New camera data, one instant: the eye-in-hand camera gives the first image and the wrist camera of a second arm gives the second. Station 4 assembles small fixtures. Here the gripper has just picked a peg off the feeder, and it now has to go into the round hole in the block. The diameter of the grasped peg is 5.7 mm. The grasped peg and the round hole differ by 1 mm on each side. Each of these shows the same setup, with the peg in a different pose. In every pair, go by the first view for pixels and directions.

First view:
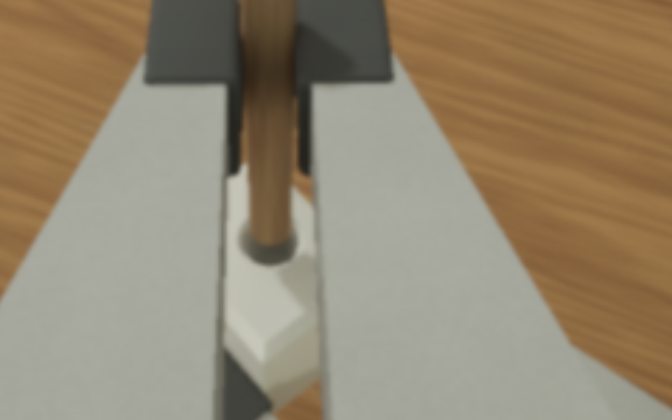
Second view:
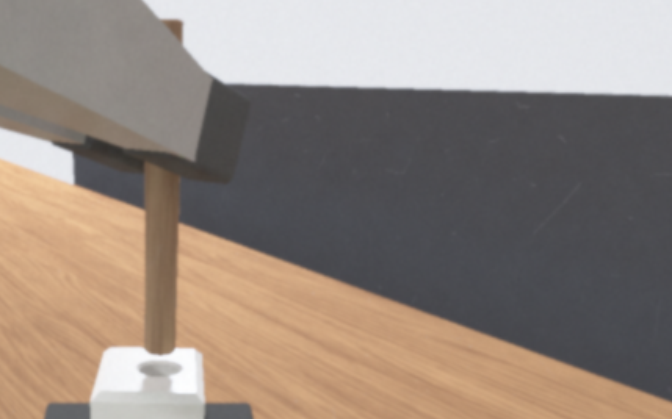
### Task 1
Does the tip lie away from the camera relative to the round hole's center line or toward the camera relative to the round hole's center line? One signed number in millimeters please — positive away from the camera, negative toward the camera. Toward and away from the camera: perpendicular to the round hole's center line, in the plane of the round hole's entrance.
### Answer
0
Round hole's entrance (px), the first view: (270, 238)
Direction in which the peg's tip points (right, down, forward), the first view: [-0.01, 0.56, 0.83]
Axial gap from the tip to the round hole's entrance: 3 mm

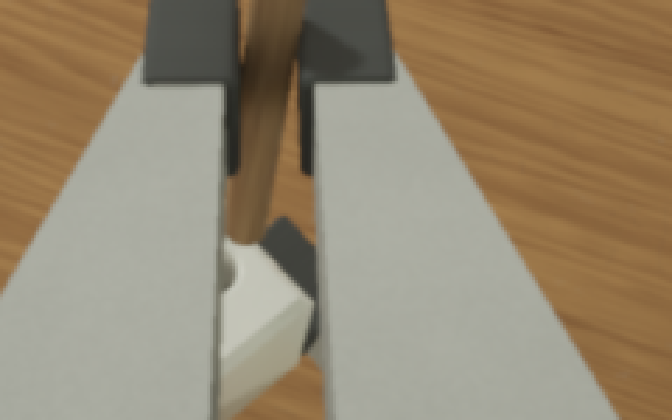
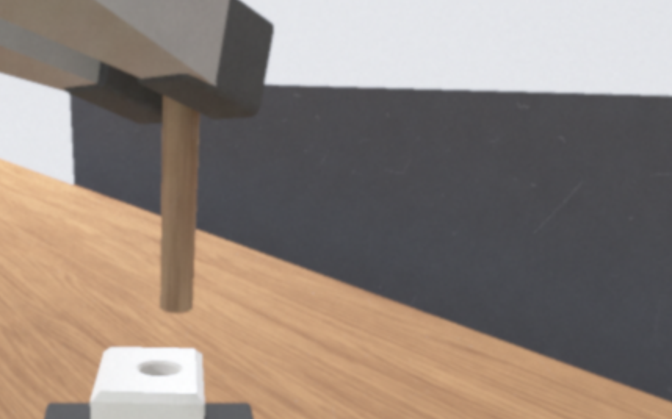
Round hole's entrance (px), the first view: (210, 268)
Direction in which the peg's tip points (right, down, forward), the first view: [-0.10, 0.57, 0.82]
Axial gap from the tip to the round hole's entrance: 12 mm

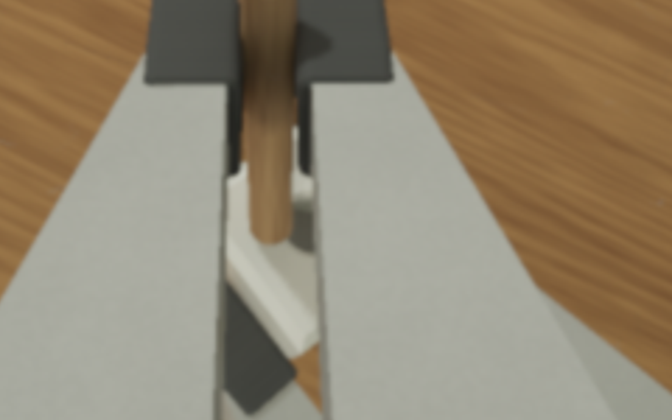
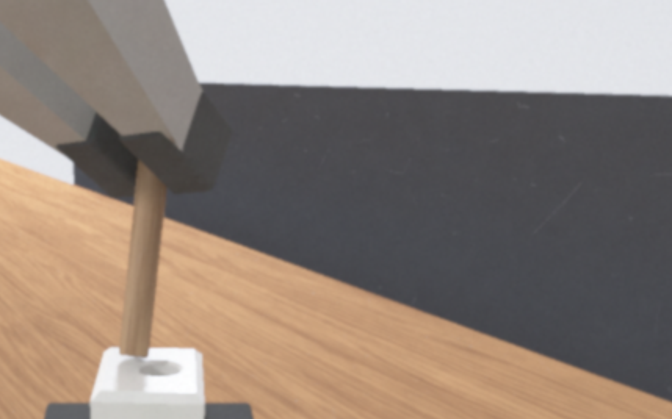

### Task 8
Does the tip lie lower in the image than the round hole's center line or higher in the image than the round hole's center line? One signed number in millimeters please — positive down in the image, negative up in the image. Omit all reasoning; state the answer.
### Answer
+1
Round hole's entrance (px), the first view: (312, 223)
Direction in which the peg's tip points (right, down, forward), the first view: [-0.01, 0.56, 0.83]
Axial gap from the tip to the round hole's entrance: 1 mm
